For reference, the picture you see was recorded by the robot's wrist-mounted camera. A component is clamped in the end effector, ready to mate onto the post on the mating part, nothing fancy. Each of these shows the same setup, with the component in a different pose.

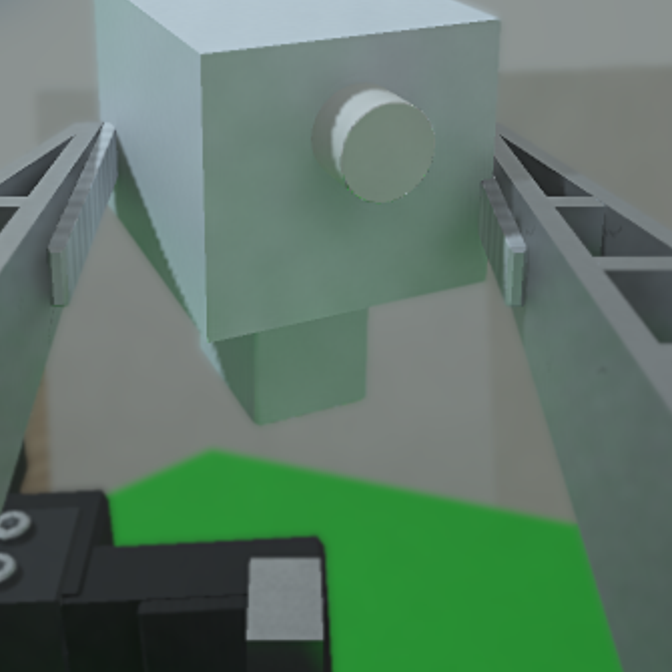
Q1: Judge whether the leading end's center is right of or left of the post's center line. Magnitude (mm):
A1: 0 mm

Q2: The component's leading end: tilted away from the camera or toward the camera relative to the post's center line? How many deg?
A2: 1° away

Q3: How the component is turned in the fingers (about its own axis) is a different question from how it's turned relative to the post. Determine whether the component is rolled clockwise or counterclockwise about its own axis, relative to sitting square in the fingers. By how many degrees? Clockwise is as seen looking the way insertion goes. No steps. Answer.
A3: 24° counterclockwise

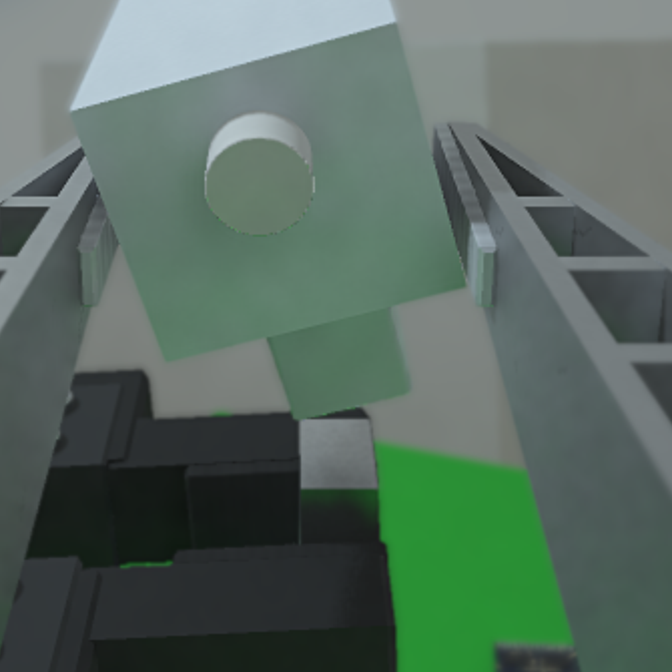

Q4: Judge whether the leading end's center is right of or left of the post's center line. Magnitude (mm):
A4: 1 mm right

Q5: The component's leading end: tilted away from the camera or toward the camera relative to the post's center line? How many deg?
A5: 4° away

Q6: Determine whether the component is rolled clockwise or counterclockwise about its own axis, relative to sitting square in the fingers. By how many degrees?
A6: 0°

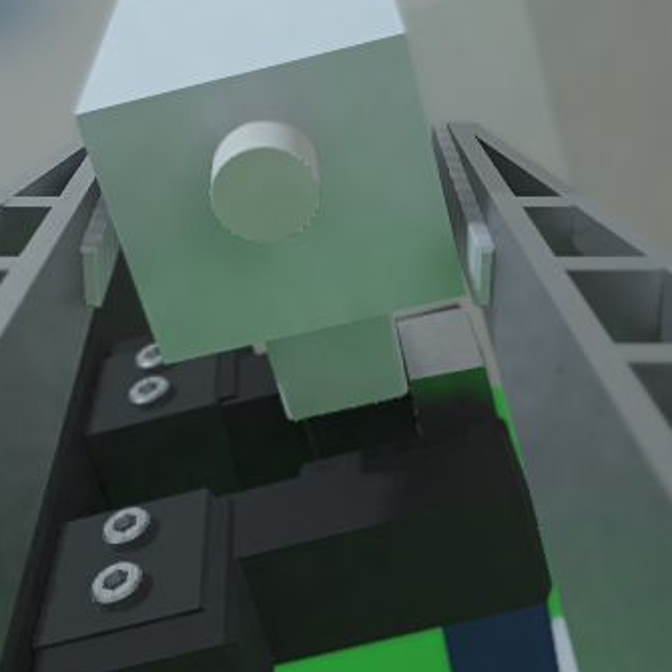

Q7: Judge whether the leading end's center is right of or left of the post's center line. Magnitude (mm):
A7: 10 mm left

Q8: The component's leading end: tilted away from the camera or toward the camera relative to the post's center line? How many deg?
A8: 4° away

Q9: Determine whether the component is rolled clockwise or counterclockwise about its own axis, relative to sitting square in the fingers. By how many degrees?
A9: 1° counterclockwise

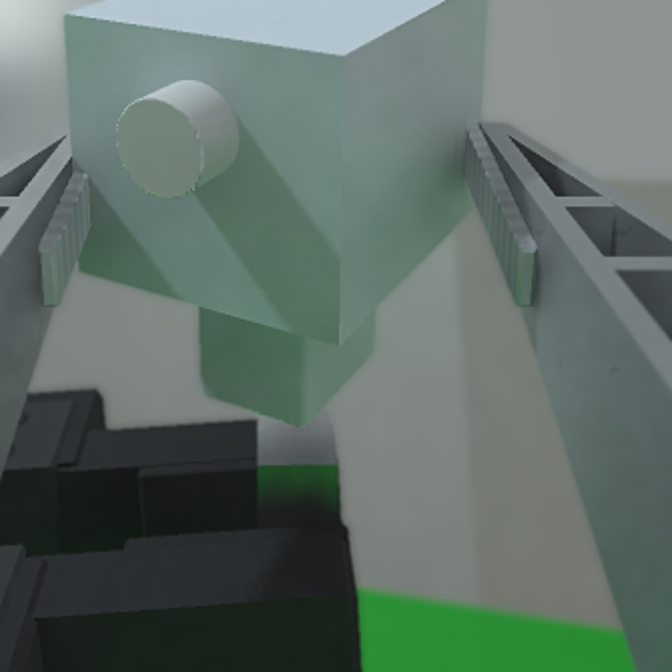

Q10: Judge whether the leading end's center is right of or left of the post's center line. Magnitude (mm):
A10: 1 mm left

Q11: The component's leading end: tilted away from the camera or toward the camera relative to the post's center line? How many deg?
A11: 8° away

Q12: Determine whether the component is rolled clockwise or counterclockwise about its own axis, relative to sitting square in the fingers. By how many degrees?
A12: 29° clockwise

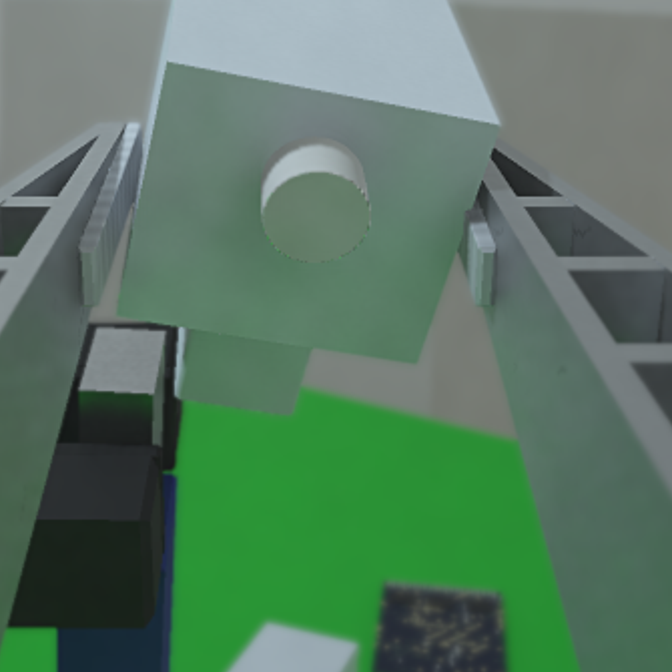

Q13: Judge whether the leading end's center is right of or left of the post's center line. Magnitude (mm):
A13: 12 mm right

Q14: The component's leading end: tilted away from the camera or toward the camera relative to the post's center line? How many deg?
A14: 6° away

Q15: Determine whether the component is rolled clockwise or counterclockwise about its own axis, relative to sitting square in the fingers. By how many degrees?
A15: 2° counterclockwise
